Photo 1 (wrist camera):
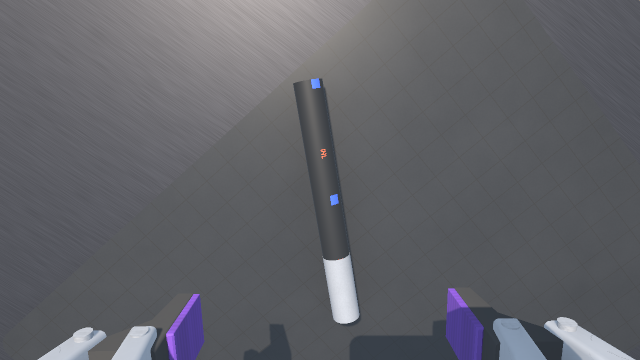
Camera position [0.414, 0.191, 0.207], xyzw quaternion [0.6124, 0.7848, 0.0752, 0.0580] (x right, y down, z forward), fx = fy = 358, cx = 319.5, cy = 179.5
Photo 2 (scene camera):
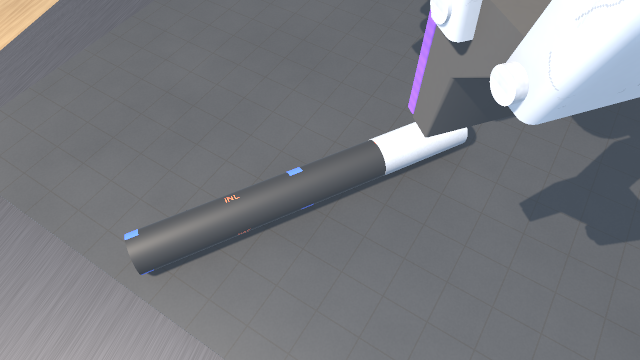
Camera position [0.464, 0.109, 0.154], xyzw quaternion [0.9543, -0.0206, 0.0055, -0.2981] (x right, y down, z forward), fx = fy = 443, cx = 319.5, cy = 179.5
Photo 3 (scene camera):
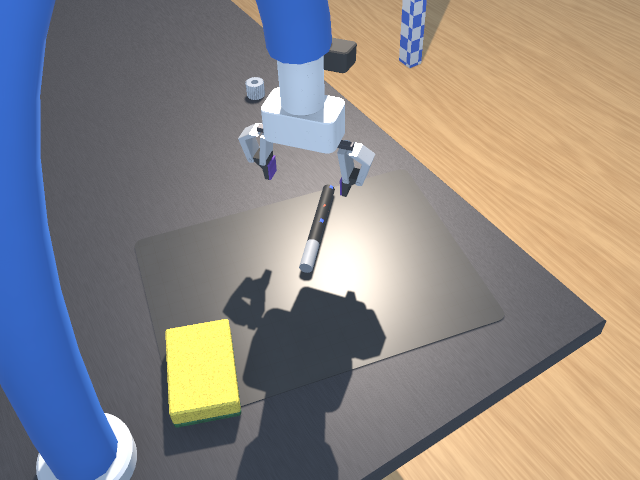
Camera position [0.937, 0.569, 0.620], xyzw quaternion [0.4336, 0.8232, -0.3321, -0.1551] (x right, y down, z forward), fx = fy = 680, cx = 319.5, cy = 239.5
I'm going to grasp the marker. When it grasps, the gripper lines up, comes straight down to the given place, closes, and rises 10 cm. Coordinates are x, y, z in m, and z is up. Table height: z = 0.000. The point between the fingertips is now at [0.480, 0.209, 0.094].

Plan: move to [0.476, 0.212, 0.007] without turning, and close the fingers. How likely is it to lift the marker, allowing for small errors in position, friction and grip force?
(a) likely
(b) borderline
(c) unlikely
a

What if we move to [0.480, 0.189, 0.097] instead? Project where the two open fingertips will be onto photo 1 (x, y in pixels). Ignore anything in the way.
[141, 309] and [393, 304]

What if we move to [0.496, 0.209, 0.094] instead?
[194, 357] and [432, 352]

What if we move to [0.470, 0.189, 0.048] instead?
[196, 231] and [377, 226]

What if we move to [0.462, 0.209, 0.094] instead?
[212, 268] and [463, 262]

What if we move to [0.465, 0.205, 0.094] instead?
[199, 274] and [448, 269]

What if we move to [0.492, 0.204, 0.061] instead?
[210, 295] and [399, 291]

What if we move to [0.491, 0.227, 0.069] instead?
[260, 316] and [459, 312]

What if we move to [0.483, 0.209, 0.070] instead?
[220, 289] and [423, 285]
